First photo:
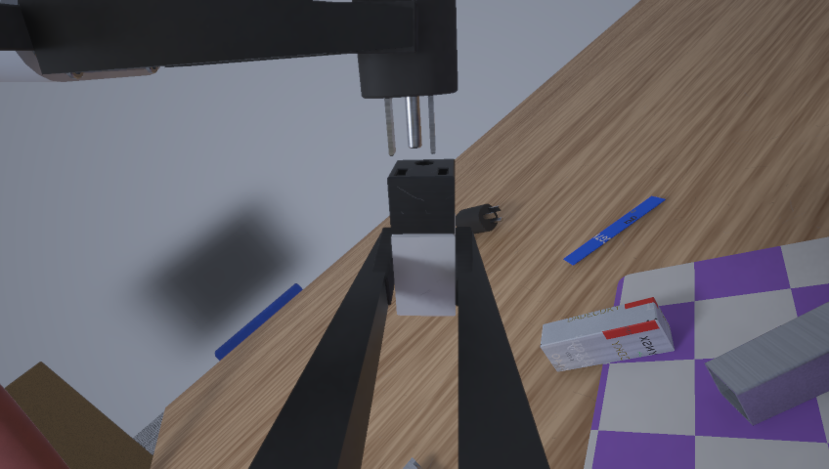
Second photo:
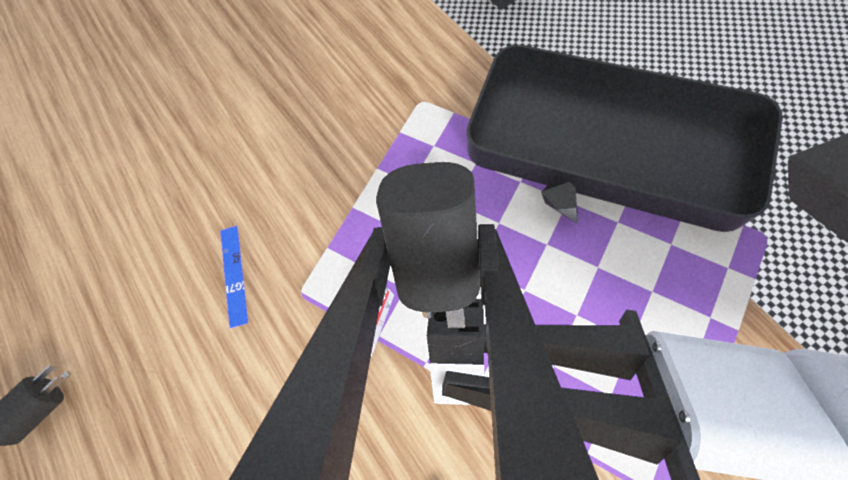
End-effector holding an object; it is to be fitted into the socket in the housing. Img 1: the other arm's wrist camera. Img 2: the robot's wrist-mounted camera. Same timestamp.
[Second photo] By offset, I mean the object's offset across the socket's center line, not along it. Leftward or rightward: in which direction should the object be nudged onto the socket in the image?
Rightward

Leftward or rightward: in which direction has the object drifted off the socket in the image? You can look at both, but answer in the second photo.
Leftward

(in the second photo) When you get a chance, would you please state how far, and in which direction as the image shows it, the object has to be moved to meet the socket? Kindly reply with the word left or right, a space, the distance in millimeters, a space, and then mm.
right 4.8 mm

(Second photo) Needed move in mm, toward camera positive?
-2.7 mm

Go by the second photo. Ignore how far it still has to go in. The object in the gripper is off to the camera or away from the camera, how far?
To the camera, 2.7 mm.

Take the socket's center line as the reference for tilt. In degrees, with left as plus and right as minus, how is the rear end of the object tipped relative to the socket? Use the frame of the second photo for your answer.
+2°
